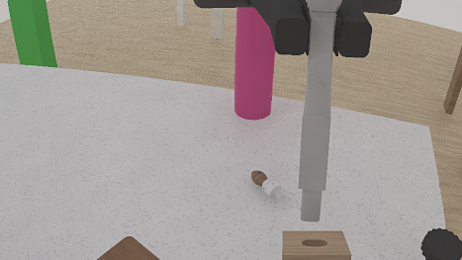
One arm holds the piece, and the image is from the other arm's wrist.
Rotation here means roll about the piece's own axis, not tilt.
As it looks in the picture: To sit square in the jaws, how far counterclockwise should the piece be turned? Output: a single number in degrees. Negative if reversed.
9
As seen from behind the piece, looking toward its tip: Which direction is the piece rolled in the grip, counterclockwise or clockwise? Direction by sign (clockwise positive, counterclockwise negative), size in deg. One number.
9
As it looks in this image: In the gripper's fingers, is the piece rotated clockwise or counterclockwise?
clockwise
